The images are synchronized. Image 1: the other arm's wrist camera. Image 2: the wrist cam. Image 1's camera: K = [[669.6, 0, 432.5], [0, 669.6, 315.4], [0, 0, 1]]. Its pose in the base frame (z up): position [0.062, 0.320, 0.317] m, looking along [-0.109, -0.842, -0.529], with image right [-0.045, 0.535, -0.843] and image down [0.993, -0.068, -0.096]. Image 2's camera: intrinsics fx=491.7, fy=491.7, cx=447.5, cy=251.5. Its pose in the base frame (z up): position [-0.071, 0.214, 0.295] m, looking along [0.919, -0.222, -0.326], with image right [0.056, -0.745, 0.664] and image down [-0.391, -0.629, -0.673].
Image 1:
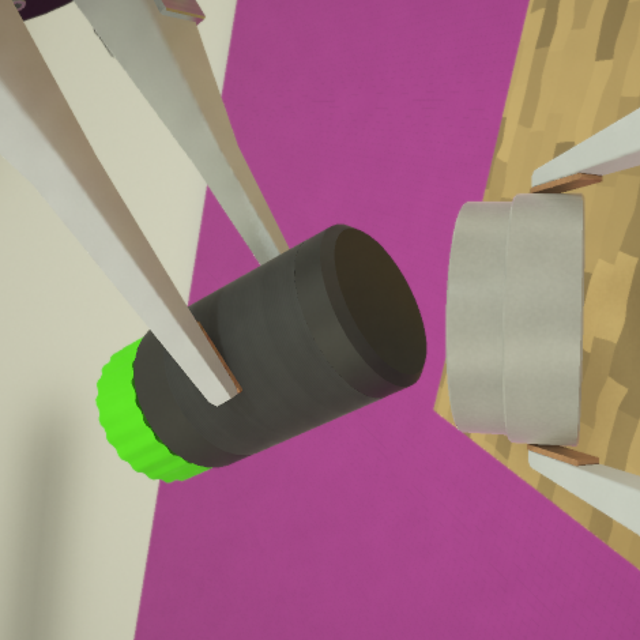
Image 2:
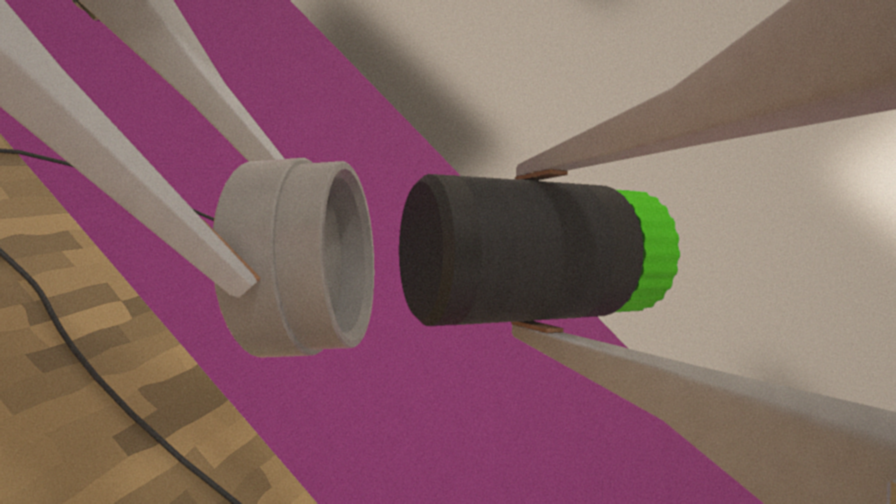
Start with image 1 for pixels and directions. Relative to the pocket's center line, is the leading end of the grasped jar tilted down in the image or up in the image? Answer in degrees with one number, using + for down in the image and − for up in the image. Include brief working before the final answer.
Leading end at x=384, y=300
50 mm back along its center line: x=215, y=384
If it were straight, that would be at x=176, y=296
The difference has a component of 88.5 px down in the image
At about 4.2 px/mm, that's 88.5 / 4.2 = 21.1 mm
Its tail end leans asin(21.1 / 50) = 25° that way, so its leading end points up in the image
So: -25
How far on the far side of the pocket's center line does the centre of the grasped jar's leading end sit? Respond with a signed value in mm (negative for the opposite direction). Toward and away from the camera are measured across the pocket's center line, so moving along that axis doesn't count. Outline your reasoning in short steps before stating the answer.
Image 1: leading end at x=384, y=300, pocket at x=465, y=317
Image 2: leading end at x=418, y=250, pocket at x=352, y=254
Let g be the gap along the axis, d the offset away from image 1's camera, and s the offset downward in image 1
s ≈ -3.2 mm
In image 1 it looks 17.9 mm out along the axis: 0.99 g - 0.15 d = 17.9
In image 2 it looks -0.2 mm across the axis (down is positive): 0.96 d - 0.27 s = -0.2
Solving: g = 17.9 mm, d = -1.1 mm
So: -1.1
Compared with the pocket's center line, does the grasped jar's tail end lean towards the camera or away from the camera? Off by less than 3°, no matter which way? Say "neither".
away
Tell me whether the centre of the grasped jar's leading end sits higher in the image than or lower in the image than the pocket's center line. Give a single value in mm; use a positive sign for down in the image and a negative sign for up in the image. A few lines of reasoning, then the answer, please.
Leading end at x=384, y=300, pocket at x=465, y=317
Gap along the axis ≈ 17.9 mm
Pushed straight in, it lands at x=465, y=301
Its miss has a component of 15.2 px up in the image
Scale that way ≈ 4.7 px/mm
Offset = 15.2 / 4.7 = 3.2 mm
So: -3.2
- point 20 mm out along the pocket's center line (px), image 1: x=375, y=314
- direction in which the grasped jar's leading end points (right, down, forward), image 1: [0.85, -0.40, -0.35]
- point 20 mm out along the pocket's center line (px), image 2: x=428, y=250
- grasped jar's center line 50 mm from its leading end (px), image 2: x=580, y=250
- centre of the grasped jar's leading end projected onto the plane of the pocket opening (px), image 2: x=349, y=253
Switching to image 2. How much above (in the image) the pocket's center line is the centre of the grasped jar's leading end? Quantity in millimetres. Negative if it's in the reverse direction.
0.2
